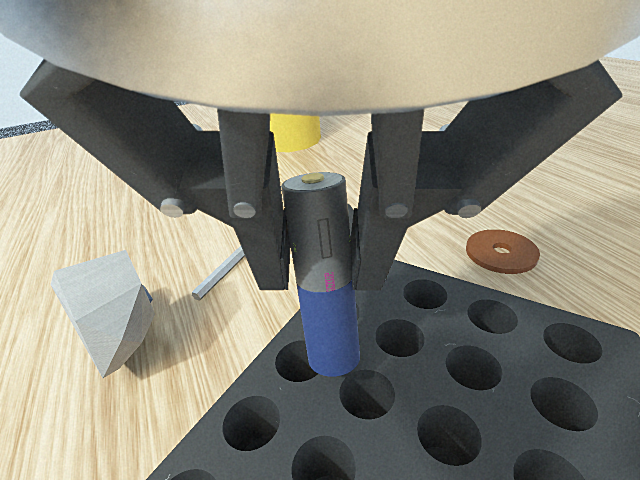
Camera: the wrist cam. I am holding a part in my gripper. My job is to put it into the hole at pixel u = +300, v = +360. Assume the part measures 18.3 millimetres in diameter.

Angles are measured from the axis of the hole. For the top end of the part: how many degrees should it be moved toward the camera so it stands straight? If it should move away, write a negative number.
+10°
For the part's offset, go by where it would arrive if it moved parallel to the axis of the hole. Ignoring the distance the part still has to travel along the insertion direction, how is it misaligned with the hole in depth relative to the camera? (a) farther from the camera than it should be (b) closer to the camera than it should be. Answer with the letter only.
b
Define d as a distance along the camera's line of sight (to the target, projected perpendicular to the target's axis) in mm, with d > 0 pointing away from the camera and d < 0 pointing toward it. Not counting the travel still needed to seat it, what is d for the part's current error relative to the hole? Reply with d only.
-7.3
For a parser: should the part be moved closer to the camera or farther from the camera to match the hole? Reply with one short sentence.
It should be moved farther from the camera.
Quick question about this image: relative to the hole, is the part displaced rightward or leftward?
It's displaced rightward.
